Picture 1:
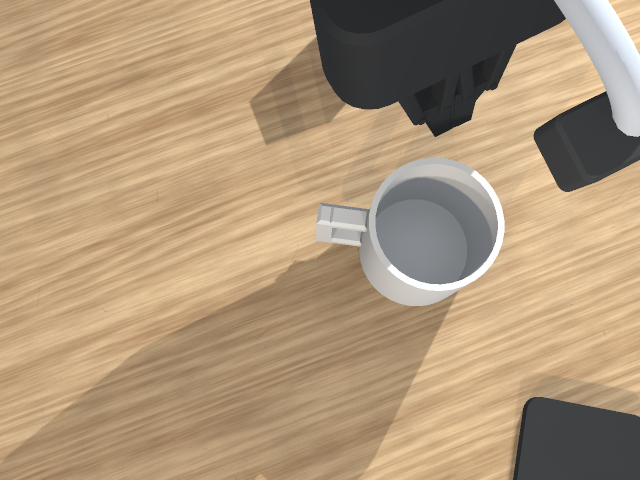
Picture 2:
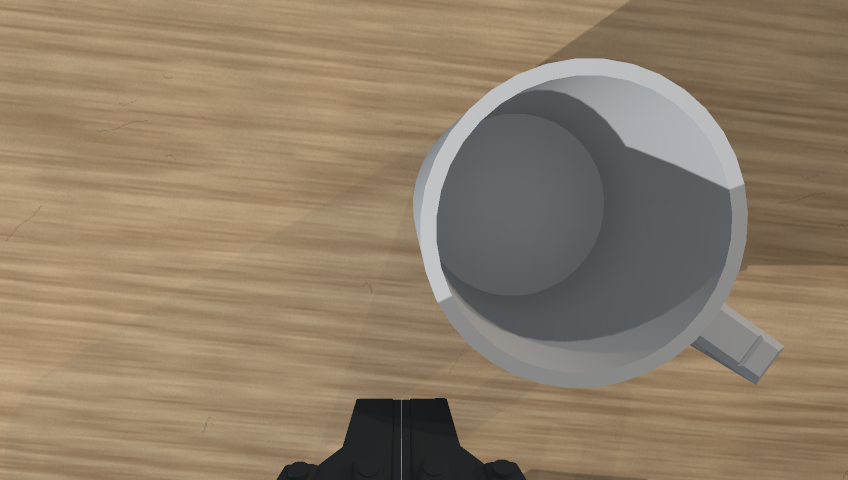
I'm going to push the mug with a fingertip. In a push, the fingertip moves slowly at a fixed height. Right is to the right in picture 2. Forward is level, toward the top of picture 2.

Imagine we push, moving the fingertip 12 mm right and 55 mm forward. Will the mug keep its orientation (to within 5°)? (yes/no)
no
